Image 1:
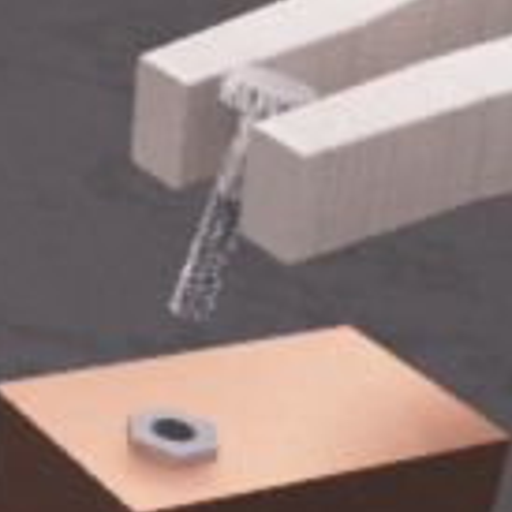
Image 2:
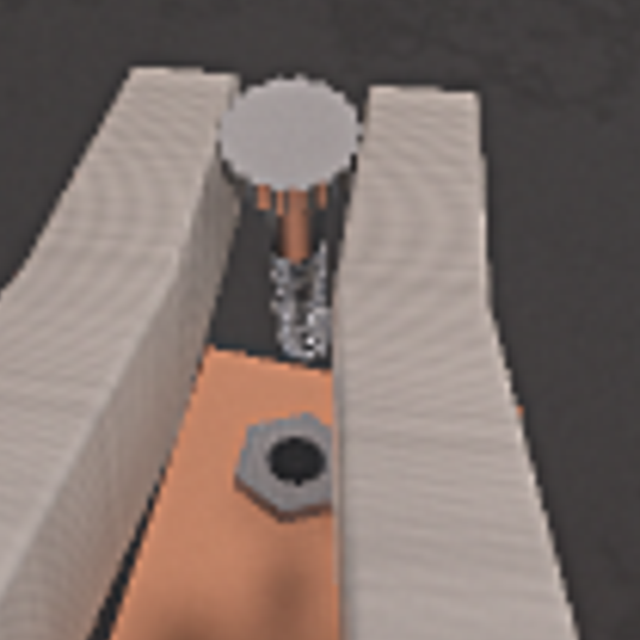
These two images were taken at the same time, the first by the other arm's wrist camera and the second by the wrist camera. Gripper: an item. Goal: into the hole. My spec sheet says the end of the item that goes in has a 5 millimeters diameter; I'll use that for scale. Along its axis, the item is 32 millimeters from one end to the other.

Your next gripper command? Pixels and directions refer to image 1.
Swing the item's tail end 8.8° left and 4.4° toward the camera, pivoting on its bottom. Shift the item 1 mm right and 1 mm away from the camera. Then slide it straight in.
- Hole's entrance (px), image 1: (173,430)
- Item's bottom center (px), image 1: (188,312)
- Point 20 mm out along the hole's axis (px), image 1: (199,295)
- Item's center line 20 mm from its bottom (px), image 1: (240,171)
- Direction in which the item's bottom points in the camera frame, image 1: [-0.26, 0.89, 0.37]
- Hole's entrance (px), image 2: (296,460)
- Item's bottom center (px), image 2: (303,339)
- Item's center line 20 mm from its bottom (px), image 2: (295,218)
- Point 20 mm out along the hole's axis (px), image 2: (302,335)
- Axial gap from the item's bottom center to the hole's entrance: 18 mm
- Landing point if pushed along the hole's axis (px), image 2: (297,450)
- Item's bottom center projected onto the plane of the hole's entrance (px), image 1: (165,432)
